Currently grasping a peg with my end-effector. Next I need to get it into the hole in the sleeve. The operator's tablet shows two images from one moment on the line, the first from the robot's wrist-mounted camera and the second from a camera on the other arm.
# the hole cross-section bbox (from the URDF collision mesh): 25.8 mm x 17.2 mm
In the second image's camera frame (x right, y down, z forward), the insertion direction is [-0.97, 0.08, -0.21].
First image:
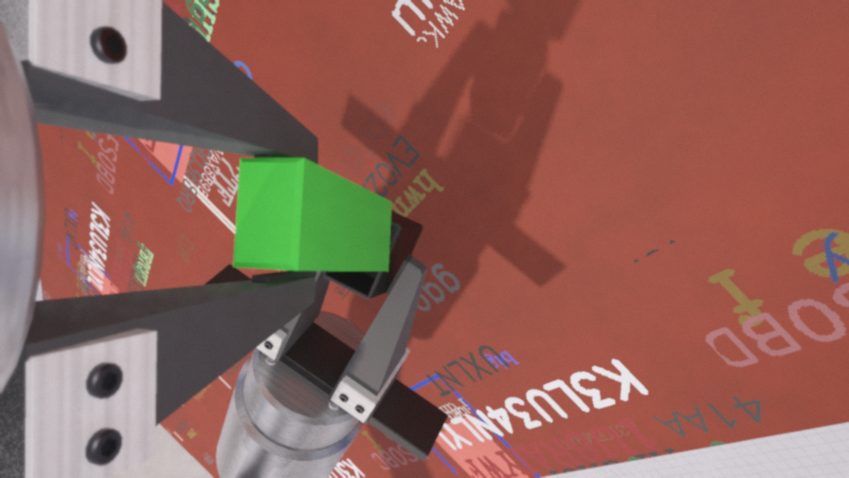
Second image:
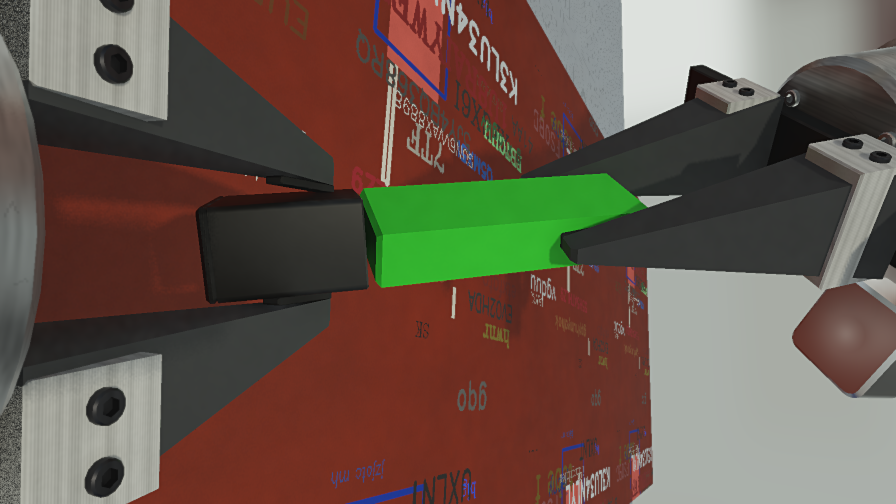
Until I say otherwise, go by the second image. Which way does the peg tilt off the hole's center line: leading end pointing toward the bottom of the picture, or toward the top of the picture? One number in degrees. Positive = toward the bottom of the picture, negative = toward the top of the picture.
1
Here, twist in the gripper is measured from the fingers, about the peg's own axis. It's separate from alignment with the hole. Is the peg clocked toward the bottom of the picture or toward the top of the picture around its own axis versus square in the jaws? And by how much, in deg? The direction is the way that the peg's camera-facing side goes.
0°
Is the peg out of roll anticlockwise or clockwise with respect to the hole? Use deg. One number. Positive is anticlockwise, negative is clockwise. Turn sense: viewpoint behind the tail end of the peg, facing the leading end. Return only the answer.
23
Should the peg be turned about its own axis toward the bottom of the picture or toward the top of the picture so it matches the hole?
up
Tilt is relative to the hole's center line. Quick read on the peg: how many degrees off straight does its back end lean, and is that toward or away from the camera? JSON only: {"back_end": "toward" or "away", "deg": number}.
{"back_end": "away", "deg": 5}
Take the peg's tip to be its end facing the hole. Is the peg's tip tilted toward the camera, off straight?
Yes.
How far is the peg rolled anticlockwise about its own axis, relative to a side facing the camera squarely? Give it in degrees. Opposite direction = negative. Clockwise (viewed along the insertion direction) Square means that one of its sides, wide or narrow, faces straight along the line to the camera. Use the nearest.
32
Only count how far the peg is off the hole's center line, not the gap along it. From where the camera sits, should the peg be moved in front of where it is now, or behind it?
in front
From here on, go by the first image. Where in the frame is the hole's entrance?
(360, 251)
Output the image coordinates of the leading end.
(370, 236)
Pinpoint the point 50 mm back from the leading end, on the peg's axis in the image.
(311, 222)
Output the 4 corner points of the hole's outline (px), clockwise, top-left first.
(353, 206), (397, 227), (367, 296), (325, 274)
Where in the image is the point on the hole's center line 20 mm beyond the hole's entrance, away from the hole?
(338, 254)
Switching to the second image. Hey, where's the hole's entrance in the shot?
(360, 234)
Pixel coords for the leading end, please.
(367, 236)
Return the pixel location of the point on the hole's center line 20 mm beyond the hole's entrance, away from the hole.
(445, 228)
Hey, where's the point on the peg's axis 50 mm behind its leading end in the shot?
(551, 220)
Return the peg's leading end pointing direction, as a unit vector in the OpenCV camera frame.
[-0.95, 0.09, -0.30]
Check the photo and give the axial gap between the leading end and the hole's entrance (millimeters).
2 mm
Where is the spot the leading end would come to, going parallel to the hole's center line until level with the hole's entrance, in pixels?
(359, 237)
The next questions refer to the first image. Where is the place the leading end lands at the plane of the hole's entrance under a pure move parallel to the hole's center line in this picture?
(372, 235)
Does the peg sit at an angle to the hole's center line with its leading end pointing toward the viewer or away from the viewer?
away
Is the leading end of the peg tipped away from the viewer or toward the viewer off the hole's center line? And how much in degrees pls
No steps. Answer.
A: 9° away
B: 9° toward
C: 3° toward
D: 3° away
D
